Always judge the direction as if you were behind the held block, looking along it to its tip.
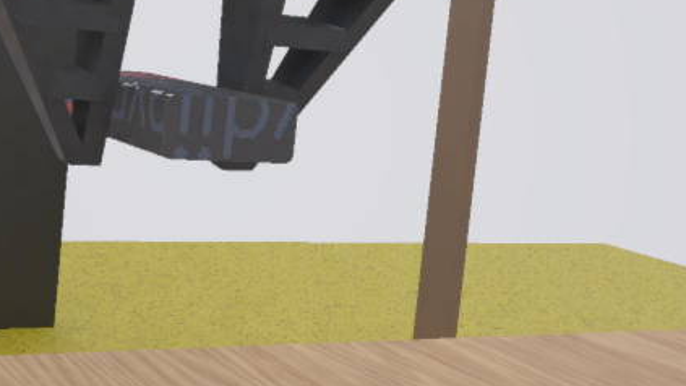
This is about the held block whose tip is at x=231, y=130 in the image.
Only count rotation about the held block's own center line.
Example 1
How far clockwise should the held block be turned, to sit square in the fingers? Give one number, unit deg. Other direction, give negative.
0

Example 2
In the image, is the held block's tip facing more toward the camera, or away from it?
Toward
